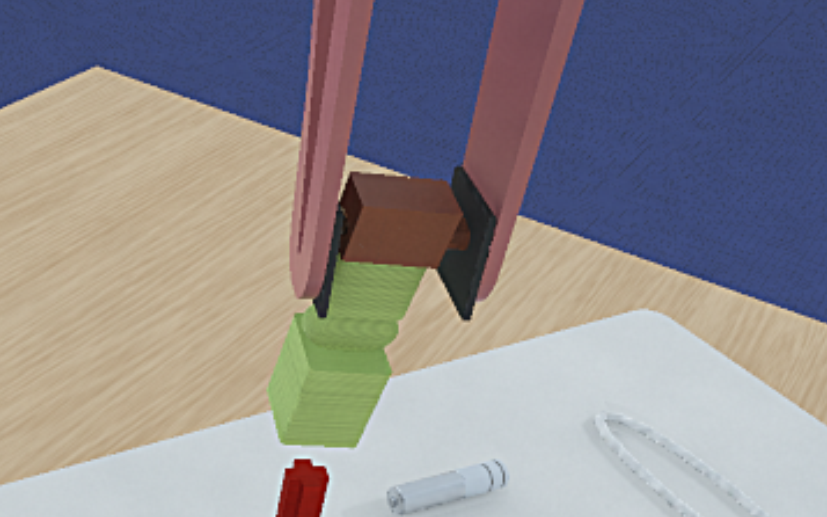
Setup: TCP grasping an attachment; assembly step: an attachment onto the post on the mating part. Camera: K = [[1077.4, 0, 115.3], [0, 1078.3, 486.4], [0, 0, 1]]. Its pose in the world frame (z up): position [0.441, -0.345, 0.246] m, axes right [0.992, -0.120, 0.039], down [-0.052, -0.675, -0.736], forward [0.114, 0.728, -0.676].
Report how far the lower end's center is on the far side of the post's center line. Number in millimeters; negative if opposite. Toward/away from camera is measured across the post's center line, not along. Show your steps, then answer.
Lower end at (310,418), post at (307,472)
Gap along the axis ≈ 10.6 mm
Pushed straight on, it lands at (302,456)
Its miss has a component of 15.1 px to the far side
Scale that way ≈ 3.02 px/mm
Offset = 15.1 / 3.02 = 5.0 mm
Answer: 5.0
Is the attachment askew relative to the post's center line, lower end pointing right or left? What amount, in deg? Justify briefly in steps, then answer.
Lower end at (310,418)
50 mm back along its center line: (395,218)
If it were straight, that would be at (356,198)
The difference has a component of 42.3 px right
At about 5.79 px/mm, that's 42.3 / 5.79 = 7.3 mm
Its upper end leans asin(7.3 / 50) = 8° that way, so its lower end points left
Answer: 8° left
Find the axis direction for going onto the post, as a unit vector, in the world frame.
[0.00, 0.00, -1.00]
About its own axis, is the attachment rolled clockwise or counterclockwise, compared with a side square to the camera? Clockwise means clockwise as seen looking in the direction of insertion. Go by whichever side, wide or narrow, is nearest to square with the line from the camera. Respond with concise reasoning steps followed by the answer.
Across its lower end, its midline runs from (272,416) to (348,420)
Square to the camera, that would run from (273,402) to (348,433)
So it's rolled about 28° counterclockwise
Answer: counterclockwise
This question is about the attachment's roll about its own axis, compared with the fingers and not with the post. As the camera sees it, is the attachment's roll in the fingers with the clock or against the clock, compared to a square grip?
against the clock
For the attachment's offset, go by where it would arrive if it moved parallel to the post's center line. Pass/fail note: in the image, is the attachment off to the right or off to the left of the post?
Off to the left
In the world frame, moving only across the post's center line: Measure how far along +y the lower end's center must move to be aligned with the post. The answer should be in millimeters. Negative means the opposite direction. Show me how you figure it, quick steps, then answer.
Move right ≈ 1.7 mm, along [0.93, -0.37, 0.00]
Move to the far side ≈ -5.0 mm, along [0.37, 0.93, 0.00]
y: 1.7 × -0.37 + -5.0 × 0.93 = -5.3 mm
Answer: -5.3
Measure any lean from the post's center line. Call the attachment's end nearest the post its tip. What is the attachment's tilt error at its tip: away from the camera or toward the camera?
The tip is off by 4° away from the camera.
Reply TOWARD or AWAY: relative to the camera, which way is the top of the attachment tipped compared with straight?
TOWARD
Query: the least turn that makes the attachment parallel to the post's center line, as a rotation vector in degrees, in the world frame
[-7, -6, 0]
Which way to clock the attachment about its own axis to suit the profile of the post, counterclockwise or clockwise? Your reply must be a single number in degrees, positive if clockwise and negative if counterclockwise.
-1
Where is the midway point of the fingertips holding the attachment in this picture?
(381,290)
